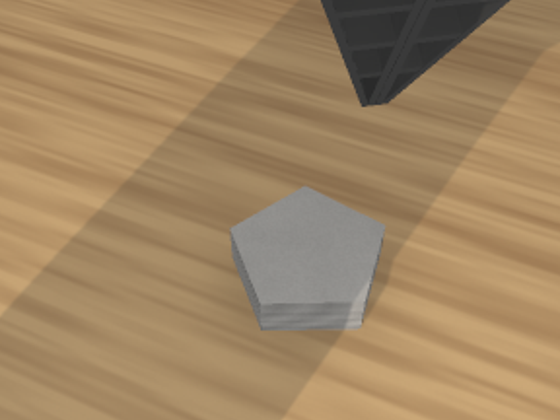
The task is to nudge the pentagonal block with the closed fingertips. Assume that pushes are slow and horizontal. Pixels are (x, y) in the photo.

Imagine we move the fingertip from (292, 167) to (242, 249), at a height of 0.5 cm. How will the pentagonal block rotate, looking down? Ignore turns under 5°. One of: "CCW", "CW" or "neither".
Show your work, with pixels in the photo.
In the photo, it goes mostly down.
The center of mass is at (308, 261).
The push's line passes left of the center of mass.
Pushing down, left of the center of mass, turns it counterclockwise.
Answer: CCW
